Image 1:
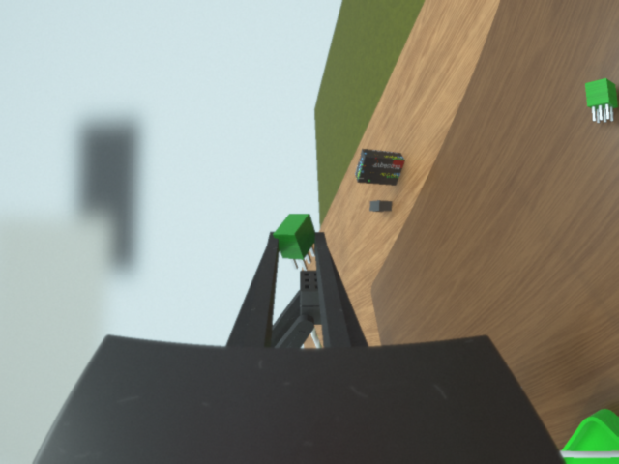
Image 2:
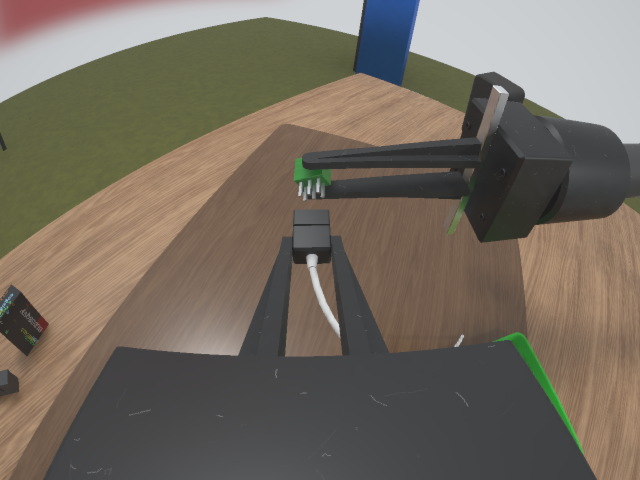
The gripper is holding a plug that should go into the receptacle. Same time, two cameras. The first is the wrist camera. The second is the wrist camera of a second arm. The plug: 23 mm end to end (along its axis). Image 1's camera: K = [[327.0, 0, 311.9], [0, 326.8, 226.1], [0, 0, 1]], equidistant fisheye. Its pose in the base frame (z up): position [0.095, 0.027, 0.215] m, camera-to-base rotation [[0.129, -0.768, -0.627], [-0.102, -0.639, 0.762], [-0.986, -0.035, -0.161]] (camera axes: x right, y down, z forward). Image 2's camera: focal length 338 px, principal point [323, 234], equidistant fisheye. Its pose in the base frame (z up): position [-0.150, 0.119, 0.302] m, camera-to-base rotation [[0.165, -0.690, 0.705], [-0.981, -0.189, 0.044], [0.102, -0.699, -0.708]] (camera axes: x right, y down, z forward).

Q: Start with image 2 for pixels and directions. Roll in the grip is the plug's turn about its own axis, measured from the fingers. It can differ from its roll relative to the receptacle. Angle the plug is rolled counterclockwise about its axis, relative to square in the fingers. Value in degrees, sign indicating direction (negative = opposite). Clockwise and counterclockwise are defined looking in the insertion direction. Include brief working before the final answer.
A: Across its tip, its midline runs from [301, 199] to [321, 194]
Square in the fingers, that would run from [300, 196] to [323, 197]
So it's rolled about 26° clockwise
So: -26
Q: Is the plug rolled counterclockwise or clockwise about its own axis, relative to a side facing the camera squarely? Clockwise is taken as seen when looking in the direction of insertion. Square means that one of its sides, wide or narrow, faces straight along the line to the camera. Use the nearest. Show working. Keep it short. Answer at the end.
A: Across its tip, its midline runs from [301, 199] to [321, 194]
Square to the camera, that would run from [300, 196] to [323, 197]
So it's rolled about 29° clockwise
So: clockwise
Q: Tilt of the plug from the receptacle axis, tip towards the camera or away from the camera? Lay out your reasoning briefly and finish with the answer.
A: Tip at [311, 196]
10 mm back along its center line: [312, 180]
If it were straight, that would be at [311, 183]
The difference has a component of 4.1 px towards the camera
At about 1.42 px/mm, that's 4.1 / 1.42 = 2.9 mm
Its tail end leans asin(2.9 / 10) = 17° that way, so its tip points away from the camera
So: away
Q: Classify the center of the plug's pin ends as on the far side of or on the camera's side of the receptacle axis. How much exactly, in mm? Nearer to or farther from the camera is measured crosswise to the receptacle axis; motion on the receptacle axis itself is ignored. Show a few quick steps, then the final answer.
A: Image 2: tip at [311, 196], receptacle at [311, 218]
Image 1: tip at [305, 261], receptacle at [312, 280]
Let g be the gap along the axis, d the offset away from image 2's camera, and s the offset to the right in image 2
s ≈ 0.2 mm
In image 2 it looks 10.8 mm out along the axis: 0.74 g - 0.68 d = 10.8
In image 1 it looks -3.7 mm across the axis (right is positive): 1.0 d + 0.06 s = -3.7
Solving: g = 11.2 mm, d = -3.7 mm
So: 3.7 mm to the camera's side
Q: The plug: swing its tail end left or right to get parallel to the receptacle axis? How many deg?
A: 3° left
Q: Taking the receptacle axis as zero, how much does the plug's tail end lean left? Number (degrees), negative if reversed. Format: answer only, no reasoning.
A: -3
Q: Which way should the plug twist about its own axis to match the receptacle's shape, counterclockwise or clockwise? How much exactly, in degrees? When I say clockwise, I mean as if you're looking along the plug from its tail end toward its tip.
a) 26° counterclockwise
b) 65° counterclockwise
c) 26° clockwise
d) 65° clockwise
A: a
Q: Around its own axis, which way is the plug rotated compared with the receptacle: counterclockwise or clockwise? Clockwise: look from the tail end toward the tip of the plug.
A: clockwise
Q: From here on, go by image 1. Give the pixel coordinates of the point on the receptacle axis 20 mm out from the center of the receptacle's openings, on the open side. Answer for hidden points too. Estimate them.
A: [313, 246]
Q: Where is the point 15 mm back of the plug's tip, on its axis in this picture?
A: [296, 236]
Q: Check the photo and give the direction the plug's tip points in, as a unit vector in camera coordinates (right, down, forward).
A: [0.26, 0.82, 0.51]
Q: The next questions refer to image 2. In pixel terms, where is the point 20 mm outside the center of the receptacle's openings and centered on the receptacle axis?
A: [311, 190]
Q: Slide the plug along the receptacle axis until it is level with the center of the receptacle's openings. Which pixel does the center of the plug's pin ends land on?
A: [311, 213]
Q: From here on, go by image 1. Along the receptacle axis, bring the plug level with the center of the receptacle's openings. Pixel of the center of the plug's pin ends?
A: [304, 280]
